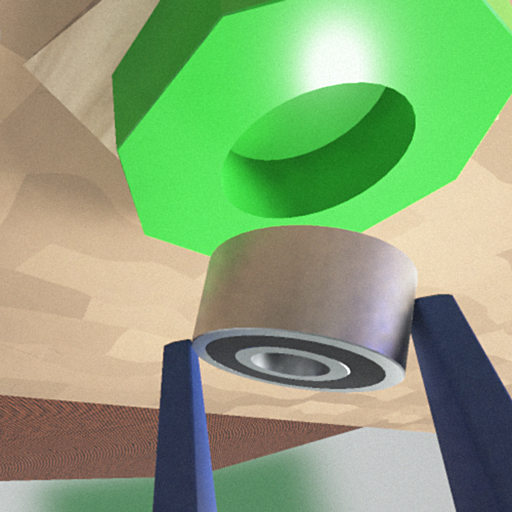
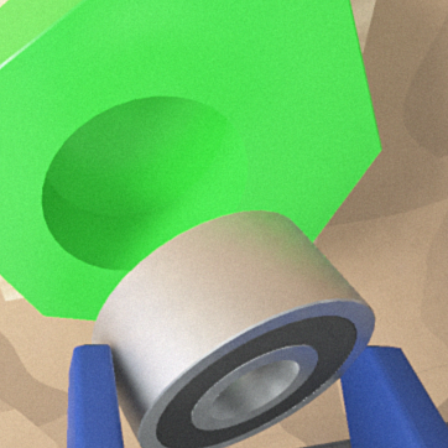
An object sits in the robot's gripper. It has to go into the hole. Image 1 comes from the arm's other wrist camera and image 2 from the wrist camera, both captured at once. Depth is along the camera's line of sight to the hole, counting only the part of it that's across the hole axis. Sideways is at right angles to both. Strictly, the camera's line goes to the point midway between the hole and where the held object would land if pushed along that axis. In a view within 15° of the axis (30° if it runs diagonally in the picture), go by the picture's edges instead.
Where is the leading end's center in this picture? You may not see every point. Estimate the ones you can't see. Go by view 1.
[305, 277]

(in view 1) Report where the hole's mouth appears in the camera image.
[312, 162]

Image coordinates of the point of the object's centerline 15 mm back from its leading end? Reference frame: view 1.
[294, 336]

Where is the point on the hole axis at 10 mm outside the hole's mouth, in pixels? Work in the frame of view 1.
[319, 195]

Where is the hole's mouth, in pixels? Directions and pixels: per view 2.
[142, 196]

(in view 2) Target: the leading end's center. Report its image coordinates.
[196, 306]

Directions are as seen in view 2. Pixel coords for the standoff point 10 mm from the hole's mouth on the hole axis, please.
[147, 225]

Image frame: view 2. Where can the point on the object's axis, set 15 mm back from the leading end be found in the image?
[234, 362]

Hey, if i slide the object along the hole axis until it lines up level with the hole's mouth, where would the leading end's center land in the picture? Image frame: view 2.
[171, 202]

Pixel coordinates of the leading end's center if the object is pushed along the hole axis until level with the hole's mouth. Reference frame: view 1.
[283, 166]

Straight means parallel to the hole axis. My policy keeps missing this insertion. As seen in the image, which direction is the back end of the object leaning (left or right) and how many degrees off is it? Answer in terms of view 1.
Left, 18.1 degrees

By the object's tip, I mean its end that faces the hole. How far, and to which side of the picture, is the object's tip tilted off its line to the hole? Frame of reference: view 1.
18.1° to the right

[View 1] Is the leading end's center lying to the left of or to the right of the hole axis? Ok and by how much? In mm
6.9 mm left

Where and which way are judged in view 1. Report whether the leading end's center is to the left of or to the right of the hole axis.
Left

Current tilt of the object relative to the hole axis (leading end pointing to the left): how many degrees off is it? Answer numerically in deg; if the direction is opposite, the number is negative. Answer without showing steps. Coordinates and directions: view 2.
16.9

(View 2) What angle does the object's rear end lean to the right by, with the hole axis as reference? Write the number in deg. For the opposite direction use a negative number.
16.9
